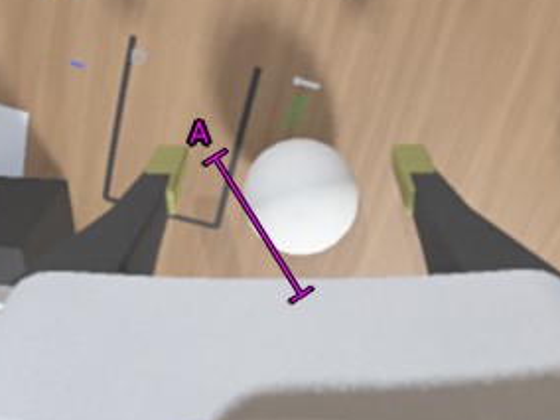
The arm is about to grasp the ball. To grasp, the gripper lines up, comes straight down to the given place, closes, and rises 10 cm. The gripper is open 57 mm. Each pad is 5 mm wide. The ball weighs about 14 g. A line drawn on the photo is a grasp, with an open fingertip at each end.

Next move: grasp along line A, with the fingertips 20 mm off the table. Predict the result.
It slips out as the fingers close.
